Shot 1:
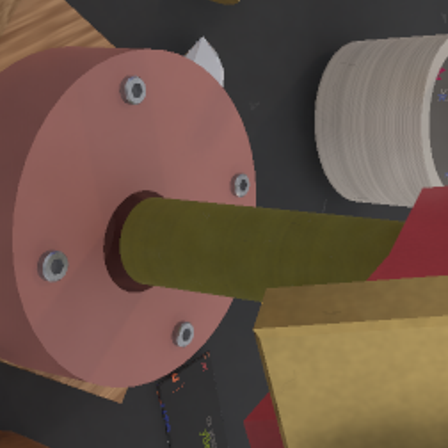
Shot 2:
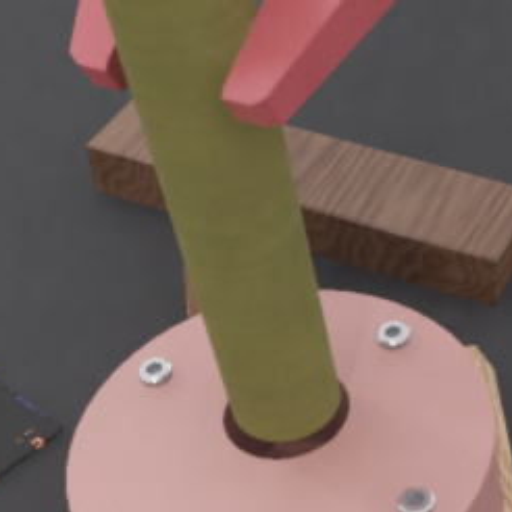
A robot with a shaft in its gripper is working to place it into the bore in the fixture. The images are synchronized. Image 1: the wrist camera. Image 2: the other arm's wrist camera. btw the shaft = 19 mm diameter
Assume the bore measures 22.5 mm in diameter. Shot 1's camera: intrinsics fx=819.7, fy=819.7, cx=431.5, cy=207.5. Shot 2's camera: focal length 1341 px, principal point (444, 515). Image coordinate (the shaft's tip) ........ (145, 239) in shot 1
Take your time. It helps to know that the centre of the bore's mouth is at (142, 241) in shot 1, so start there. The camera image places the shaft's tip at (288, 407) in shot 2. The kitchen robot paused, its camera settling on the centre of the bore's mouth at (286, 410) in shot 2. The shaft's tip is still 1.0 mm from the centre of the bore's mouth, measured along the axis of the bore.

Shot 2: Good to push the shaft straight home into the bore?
Yes. It's lined up and straight, so guide it straight in.
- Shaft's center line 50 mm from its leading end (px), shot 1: (346, 265)
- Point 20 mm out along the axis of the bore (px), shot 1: (217, 253)
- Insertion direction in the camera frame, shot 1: [-0.92, -0.10, 0.39]
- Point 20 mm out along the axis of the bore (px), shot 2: (263, 327)
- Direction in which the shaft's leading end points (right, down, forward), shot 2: [0.09, 0.60, 0.79]
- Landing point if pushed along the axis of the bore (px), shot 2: (289, 411)
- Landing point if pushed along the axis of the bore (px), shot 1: (141, 239)
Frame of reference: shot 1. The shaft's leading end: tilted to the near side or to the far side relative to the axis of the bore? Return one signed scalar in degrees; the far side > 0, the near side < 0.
0
